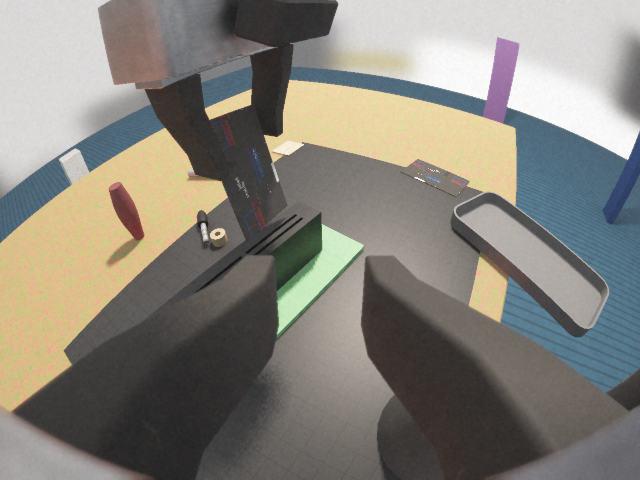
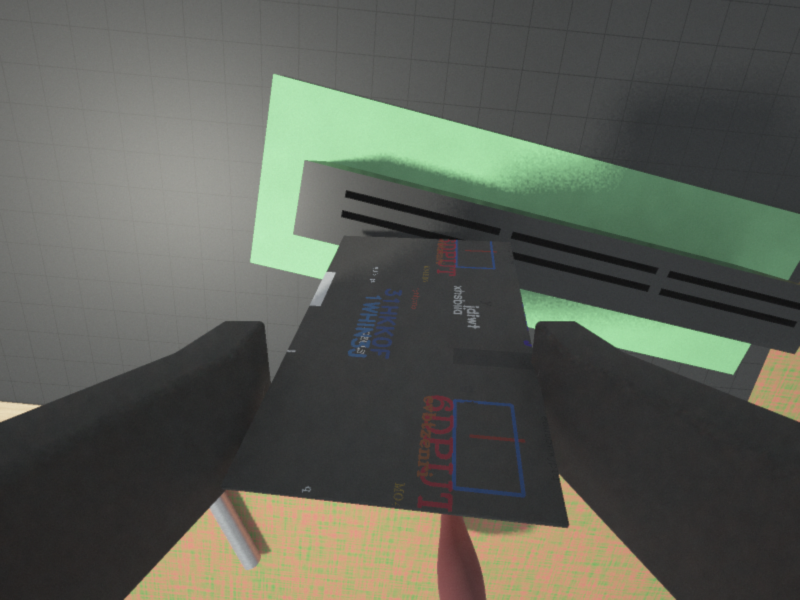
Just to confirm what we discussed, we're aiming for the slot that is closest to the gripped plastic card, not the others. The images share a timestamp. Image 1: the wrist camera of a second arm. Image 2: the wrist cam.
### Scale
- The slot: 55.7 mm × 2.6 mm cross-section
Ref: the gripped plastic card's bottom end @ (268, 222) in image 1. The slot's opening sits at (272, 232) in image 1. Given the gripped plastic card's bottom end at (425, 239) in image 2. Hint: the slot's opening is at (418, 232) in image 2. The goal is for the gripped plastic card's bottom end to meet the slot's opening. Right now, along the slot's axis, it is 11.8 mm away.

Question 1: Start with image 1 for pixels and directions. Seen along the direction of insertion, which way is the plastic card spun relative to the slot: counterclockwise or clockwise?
It's spun counterclockwise.
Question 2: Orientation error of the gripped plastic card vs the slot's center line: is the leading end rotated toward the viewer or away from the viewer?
toward
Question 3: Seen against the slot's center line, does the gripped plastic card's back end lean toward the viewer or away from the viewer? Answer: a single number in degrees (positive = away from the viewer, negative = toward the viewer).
17
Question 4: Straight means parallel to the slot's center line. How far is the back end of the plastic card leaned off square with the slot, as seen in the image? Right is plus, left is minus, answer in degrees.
-10°
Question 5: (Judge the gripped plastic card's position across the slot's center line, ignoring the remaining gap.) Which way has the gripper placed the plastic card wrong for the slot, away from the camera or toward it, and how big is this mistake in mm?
Toward the camera, 1 mm.
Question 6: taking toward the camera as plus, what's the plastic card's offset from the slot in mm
+1 mm
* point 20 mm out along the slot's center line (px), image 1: (268, 212)
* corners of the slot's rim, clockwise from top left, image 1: (245, 252), (295, 214), (297, 215), (247, 254)
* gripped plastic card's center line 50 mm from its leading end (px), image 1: (245, 160)
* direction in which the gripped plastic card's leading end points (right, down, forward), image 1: [0.26, 0.84, 0.48]
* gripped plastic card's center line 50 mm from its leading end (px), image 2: (409, 345)
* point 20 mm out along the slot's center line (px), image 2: (421, 242)
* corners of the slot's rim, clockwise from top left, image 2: (342, 209), (495, 247), (492, 254), (340, 217)
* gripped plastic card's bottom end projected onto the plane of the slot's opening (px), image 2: (423, 233)
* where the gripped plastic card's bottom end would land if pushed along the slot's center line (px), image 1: (270, 234)
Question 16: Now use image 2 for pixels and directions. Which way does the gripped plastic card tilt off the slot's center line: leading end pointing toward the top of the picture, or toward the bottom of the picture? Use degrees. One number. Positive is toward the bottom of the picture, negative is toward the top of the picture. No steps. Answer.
-18
